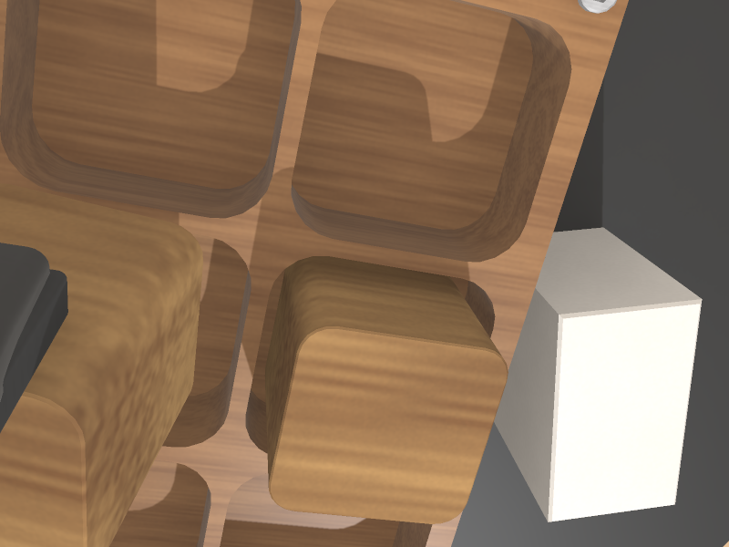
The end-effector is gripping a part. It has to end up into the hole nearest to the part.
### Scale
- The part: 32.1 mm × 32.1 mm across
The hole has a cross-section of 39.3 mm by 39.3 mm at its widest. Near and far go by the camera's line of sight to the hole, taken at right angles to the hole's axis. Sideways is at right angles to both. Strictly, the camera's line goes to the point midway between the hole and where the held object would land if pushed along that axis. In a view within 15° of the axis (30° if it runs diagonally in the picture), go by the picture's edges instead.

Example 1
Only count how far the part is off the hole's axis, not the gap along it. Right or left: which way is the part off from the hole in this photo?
It's off to the left.
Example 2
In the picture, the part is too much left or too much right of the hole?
Too much left
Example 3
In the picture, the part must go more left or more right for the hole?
More right
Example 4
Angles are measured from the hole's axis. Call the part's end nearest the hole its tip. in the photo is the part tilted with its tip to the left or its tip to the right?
right
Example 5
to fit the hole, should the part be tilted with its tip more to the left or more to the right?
left
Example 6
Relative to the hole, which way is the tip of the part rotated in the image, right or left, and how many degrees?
Right, 10 degrees
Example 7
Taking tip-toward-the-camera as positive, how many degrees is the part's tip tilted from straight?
16 degrees
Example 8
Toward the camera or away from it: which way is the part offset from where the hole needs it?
Toward
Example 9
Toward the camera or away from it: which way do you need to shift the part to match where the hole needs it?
Away
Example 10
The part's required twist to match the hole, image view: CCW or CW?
CW
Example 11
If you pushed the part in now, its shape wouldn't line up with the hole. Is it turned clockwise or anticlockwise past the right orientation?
It's turned anticlockwise past it.
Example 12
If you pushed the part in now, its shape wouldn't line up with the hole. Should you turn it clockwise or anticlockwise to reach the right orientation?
Turn it clockwise.
